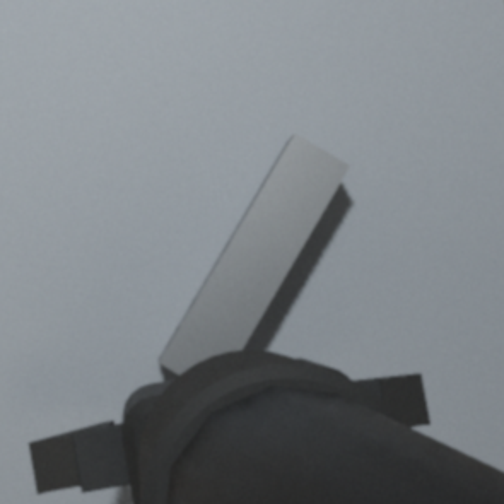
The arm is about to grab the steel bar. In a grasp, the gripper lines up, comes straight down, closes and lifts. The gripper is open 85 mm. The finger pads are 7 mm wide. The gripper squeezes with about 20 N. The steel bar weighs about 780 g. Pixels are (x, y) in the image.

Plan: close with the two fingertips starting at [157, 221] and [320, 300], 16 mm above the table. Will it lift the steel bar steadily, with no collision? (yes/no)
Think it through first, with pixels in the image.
Way in: clear.
The fingers overlap it by 12 mm from their tips.
Width at the pads: 29 mm
Once gripped, the pads press on it about 5° from head-on.
Weight: about 780 g
Center of mass: [251, 265], 1 mm horizontally from the middle of where it's gripped
The pads can hold that.
Answer: yes
